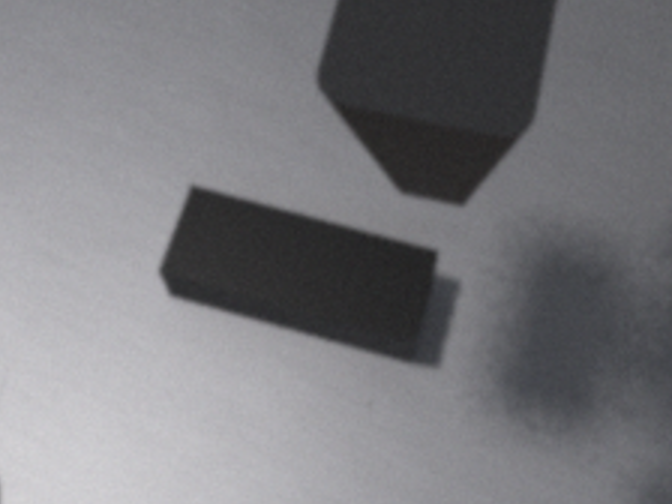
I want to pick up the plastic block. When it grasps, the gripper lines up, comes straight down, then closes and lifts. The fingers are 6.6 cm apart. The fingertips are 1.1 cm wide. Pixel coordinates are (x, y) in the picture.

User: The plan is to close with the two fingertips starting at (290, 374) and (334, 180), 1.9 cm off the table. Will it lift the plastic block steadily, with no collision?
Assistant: Yes.
